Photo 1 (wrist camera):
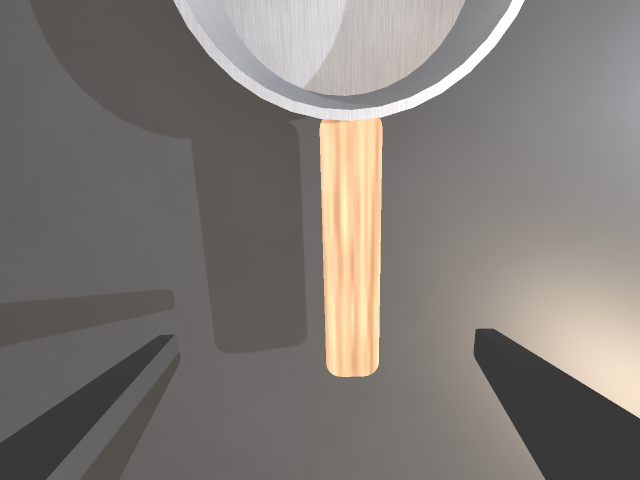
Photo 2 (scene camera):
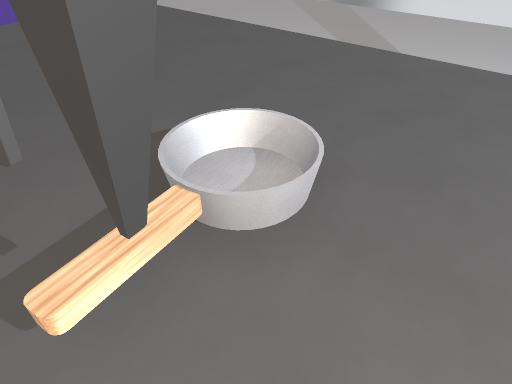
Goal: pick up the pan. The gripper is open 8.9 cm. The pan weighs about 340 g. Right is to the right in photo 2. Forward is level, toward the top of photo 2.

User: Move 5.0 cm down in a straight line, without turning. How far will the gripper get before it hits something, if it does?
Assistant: All the way
